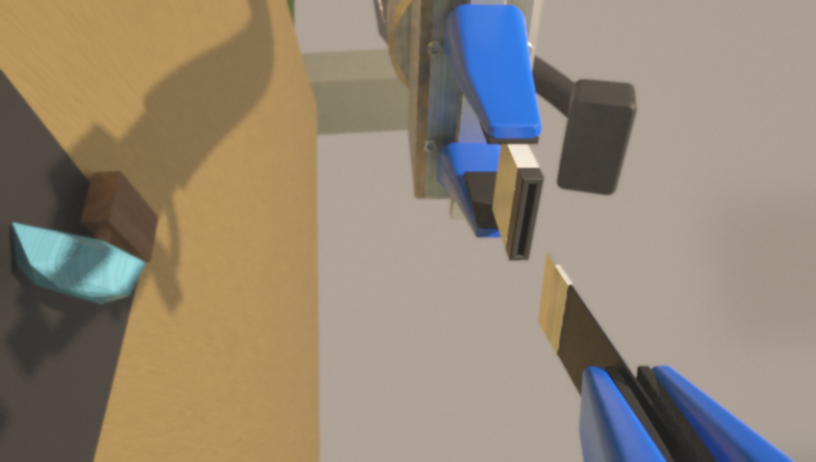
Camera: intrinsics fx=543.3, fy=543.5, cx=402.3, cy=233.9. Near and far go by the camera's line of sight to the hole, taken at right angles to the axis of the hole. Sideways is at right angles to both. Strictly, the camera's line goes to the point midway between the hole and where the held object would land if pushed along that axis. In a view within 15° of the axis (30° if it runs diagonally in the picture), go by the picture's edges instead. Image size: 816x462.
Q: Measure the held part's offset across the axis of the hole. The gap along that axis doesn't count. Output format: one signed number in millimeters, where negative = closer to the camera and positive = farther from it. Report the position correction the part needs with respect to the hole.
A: -5

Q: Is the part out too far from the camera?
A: Yes

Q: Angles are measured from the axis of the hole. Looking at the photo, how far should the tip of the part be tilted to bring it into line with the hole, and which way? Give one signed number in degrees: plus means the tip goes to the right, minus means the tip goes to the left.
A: 8°

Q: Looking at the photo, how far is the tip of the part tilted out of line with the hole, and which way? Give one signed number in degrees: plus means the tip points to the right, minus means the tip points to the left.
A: -8°

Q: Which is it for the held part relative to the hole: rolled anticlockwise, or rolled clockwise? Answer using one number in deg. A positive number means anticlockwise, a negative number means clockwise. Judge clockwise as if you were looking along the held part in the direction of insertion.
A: 4

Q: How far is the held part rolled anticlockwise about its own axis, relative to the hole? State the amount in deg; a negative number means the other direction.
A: 4
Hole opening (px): (526, 222)
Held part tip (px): (544, 288)
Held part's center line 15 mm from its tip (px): (575, 340)
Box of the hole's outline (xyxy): [516, 184, 536, 256]
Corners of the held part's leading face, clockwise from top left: (546, 253), (550, 252), (541, 321), (538, 321)
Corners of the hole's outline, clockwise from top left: (528, 184), (536, 184), (523, 256), (516, 256)
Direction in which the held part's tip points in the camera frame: [-0.18, -0.55, 0.81]
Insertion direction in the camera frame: [-0.03, -0.57, 0.82]

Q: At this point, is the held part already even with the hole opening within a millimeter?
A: No
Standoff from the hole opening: 17 mm
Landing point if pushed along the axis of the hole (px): (526, 241)
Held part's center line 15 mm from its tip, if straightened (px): (564, 341)
